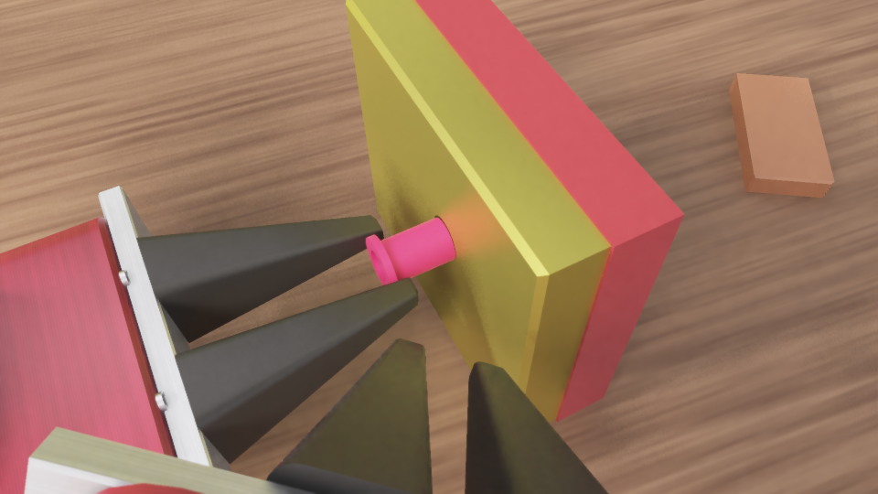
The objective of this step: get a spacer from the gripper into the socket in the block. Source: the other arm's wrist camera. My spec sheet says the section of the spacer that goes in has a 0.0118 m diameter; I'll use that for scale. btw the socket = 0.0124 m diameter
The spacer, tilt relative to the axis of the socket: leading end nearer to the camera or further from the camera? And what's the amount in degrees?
0 deg
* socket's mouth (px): [445, 237]
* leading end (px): [444, 238]
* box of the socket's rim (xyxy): [434, 215, 455, 259]
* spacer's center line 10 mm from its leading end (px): [410, 253]
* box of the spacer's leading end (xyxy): [434, 217, 455, 259]
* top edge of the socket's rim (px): [435, 215]
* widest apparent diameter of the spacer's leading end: 45 px
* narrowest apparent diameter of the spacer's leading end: 12 px
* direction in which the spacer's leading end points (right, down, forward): [0.89, -0.38, 0.25]
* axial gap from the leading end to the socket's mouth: 0.2 mm
